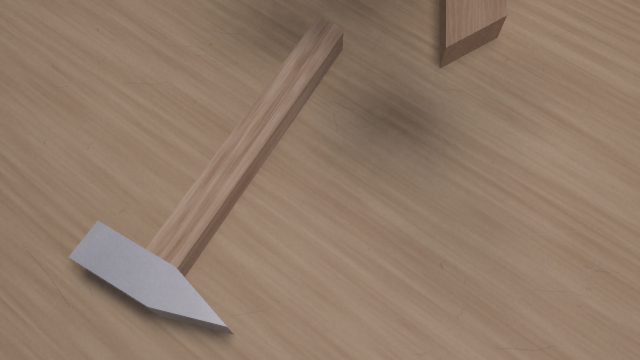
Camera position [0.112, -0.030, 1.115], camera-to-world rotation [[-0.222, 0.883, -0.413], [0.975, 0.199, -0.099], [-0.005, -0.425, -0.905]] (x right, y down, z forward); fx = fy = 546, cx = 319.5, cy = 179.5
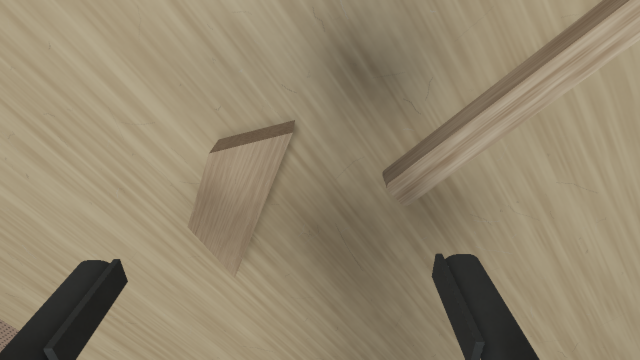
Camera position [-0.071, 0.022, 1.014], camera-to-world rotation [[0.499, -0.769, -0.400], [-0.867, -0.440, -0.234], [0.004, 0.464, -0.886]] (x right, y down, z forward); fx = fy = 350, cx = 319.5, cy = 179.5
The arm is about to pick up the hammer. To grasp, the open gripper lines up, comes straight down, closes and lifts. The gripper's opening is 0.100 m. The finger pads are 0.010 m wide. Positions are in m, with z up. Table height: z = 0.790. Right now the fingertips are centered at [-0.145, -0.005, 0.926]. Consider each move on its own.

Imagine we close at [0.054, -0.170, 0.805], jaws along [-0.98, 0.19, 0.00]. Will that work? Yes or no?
Yes

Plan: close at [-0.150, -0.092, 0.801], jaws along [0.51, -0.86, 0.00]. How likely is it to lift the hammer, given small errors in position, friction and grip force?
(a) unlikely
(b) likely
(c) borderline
a

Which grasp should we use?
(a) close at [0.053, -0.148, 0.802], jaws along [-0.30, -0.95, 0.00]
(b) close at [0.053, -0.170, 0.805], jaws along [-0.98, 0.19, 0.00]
(b)
